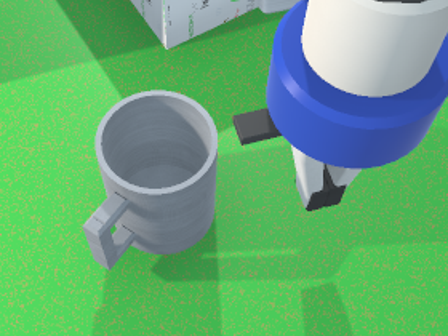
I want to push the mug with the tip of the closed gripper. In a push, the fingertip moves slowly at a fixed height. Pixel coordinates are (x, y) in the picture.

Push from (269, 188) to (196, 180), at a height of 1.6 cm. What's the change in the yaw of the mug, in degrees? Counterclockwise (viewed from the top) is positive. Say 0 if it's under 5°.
21
